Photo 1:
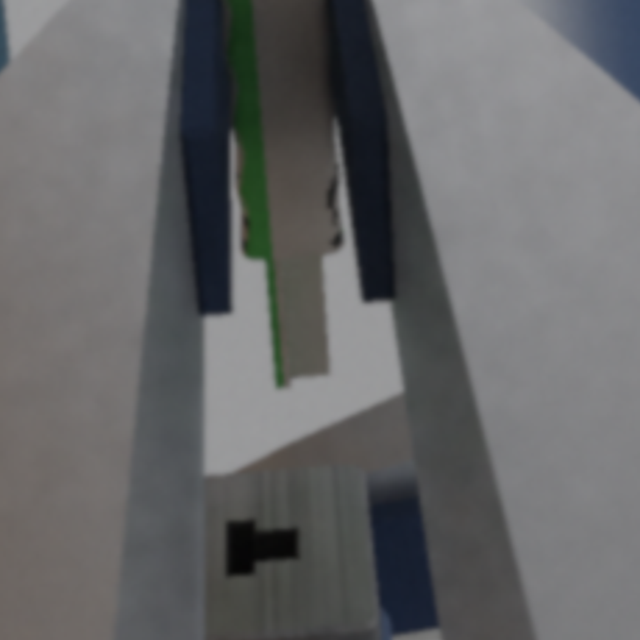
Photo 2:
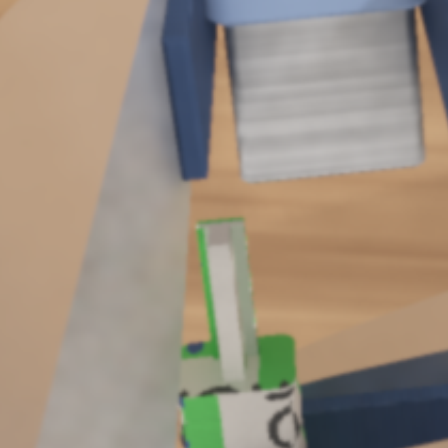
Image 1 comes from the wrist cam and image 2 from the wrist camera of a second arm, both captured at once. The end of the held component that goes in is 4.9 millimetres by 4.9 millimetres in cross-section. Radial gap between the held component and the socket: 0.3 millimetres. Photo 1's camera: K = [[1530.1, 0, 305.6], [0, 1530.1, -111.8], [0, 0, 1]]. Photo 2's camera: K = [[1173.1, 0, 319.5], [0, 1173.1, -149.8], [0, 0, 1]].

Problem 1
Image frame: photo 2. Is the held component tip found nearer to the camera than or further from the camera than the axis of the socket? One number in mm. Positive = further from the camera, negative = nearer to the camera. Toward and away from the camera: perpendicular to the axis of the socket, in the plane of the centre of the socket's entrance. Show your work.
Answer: Photo 2: tip at [219, 231], socket at [329, 130]
Photo 1: tip at [302, 369], socket at [262, 545]
Let g be the gap along the axis, d the offset away from photo 2's camera, and s the offset to the right in photo 2
s ≈ -12.4 mm
In photo 2 it looks 8.9 mm out along the axis: 0.88 g - 0.48 d - 0.03 s = 8.9
In photo 1 it looks 4.9 mm across the axis (right is positive): -0.99 d - 0.1 s = 4.9
Solving: g = 7.7 mm, d = -3.7 mm
So: -3.7

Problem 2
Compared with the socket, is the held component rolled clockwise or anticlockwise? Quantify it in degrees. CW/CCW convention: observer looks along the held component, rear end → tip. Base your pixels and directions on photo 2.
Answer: anticlockwise, 1°

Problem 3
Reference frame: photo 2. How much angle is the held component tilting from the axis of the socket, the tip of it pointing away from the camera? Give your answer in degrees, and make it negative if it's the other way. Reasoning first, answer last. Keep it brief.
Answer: Tip at [219, 231]
20 mm back along its center line: [239, 395]
If it were straight, that would be at [239, 395]
The difference has a component of 0.0 px further from the camera
At about 6.62 px/mm, that's 0.0 / 6.62 = 0.0 mm
Its rear end leans asin(0.0 / 20) = 0° that way
So: 0
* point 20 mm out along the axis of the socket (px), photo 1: [244, 346]
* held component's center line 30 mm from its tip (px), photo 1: [279, 68]
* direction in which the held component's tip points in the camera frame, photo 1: [0.06, 0.93, 0.36]
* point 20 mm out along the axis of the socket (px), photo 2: [344, 296]
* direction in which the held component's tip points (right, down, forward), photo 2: [-0.09, -0.96, -0.27]
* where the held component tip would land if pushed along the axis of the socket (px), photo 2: [210, 163]
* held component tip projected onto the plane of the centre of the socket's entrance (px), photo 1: [307, 440]
